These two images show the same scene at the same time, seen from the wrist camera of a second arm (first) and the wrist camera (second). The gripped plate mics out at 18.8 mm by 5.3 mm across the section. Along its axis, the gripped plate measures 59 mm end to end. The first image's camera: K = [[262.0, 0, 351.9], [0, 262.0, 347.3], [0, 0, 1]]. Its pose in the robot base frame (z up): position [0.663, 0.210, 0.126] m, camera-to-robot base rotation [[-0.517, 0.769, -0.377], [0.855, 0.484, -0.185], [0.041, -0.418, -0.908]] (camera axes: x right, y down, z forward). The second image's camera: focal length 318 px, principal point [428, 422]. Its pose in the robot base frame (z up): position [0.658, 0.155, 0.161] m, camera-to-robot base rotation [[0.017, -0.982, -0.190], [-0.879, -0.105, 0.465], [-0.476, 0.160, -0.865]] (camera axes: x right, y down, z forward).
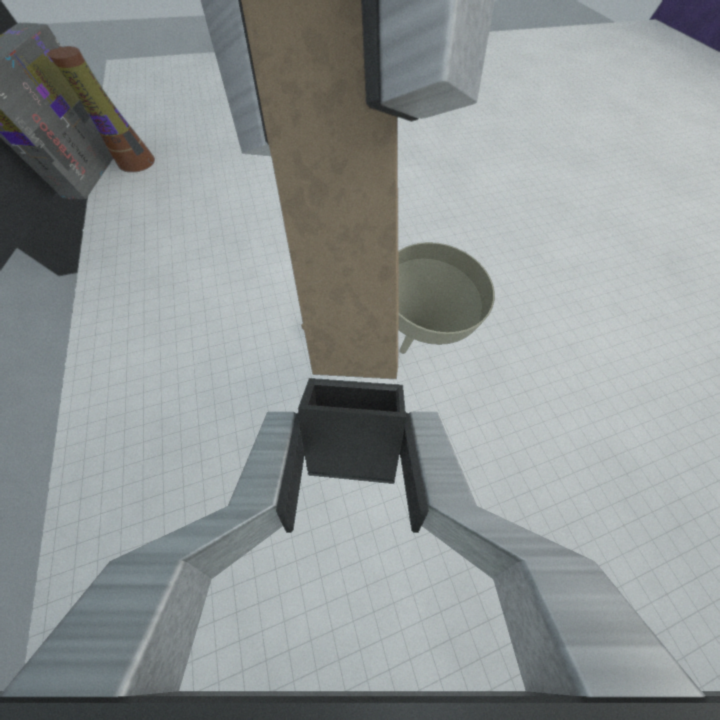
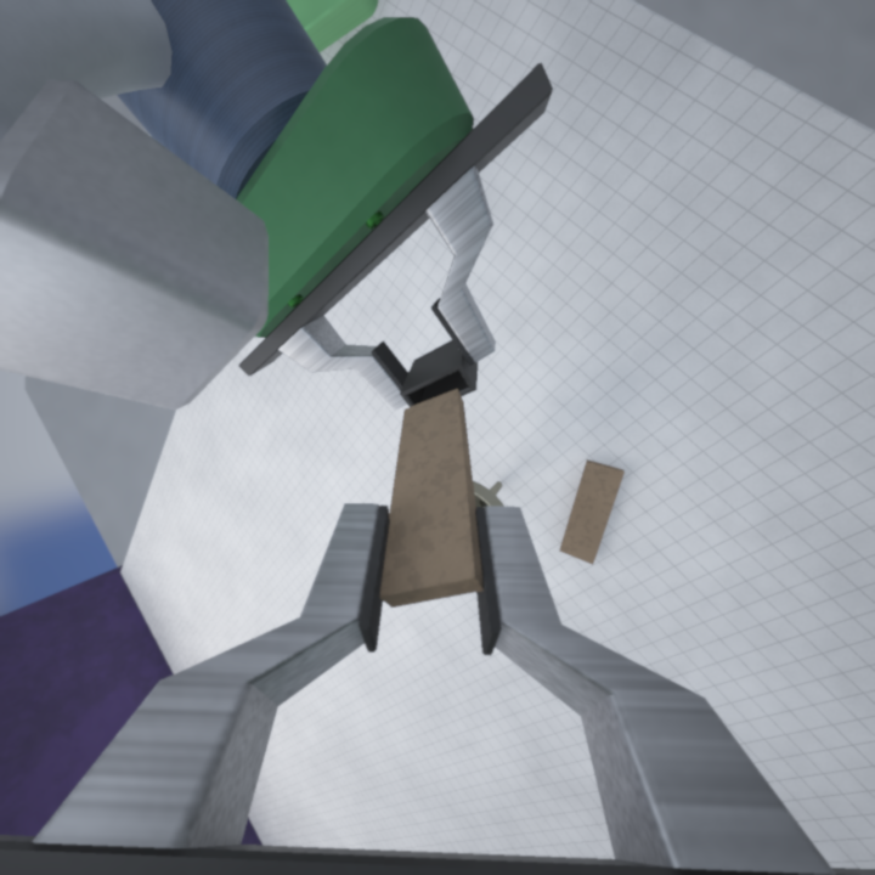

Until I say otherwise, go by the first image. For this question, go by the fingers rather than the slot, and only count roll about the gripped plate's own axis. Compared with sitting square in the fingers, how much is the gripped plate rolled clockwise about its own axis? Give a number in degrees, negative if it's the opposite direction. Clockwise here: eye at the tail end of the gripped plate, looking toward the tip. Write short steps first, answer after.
Across its tip, its midline runs from [316, 368] to [397, 373]
Square in the fingers, that would run from [325, 360] to [391, 384]
So it's rolled about 26° counterclockwise
Answer: -26
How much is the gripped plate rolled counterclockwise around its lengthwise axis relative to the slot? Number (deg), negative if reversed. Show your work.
Across its tip, its midline runs from [316, 368] to [397, 373]
Matched to the slot, that would run from [314, 371] to [397, 370]
So it's rolled about 7° clockwise
Answer: -7
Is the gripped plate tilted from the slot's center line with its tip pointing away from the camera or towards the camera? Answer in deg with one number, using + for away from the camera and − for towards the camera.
-5
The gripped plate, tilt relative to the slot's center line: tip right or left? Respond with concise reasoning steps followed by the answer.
Tip at [355, 370]
50 mm back along its center line: [326, 62]
If it were straight, that would be at [362, 44]
The difference has a component of 37.2 px left
At about 7.8 px/mm, that's 37.2 / 7.8 = 4.8 mm
Its tail end leans asin(4.8 / 50) = 6° that way, so its tip points right
Answer: Right
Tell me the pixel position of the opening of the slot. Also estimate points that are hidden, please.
[353, 395]
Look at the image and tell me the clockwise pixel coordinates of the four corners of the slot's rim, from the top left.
[314, 382], [396, 388], [397, 410], [307, 403]
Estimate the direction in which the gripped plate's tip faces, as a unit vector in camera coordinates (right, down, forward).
[0.08, 0.88, 0.47]
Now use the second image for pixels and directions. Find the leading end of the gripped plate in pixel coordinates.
[433, 405]
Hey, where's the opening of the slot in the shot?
[437, 392]
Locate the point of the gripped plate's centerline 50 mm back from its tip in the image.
[431, 548]
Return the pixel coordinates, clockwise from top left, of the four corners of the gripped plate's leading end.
[404, 409], [457, 388], [463, 401], [411, 420]
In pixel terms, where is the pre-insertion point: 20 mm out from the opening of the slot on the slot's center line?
[428, 428]
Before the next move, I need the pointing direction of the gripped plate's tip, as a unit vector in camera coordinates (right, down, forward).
[0.02, -0.61, 0.79]
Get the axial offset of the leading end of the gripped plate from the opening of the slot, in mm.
7.4 mm
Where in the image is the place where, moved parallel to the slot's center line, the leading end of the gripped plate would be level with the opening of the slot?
[436, 393]
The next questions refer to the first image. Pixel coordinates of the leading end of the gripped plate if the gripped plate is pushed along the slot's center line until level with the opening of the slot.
[355, 395]
